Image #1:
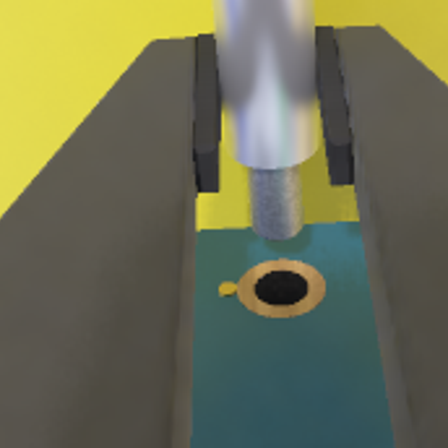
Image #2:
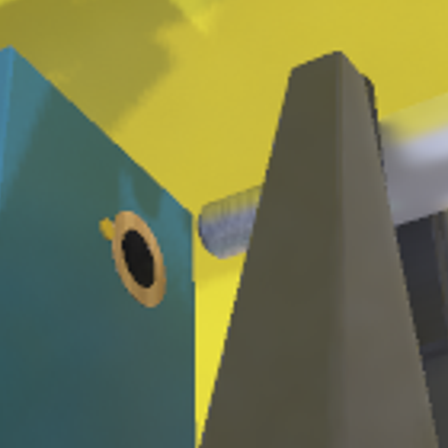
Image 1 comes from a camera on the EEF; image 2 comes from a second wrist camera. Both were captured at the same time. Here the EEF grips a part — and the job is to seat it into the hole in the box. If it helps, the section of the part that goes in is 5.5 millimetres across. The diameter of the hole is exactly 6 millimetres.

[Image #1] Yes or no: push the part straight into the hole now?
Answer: Yes. It's lined up and straight, so guide it straight in.
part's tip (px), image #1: [277, 229]
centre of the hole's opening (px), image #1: [281, 288]
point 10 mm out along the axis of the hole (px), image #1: [275, 213]
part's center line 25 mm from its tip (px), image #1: [264, 18]
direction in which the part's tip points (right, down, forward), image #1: [0.09, 0.88, 0.46]
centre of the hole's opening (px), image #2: [138, 258]
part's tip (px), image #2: [207, 234]
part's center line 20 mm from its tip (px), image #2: [397, 168]
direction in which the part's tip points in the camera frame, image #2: [-0.84, 0.37, 0.40]
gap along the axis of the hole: 8 mm
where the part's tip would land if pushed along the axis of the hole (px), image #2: [139, 258]
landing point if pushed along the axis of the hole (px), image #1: [281, 288]

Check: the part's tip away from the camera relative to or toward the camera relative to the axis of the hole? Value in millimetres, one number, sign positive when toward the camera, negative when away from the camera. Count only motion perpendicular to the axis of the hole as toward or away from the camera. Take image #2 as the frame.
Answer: 0
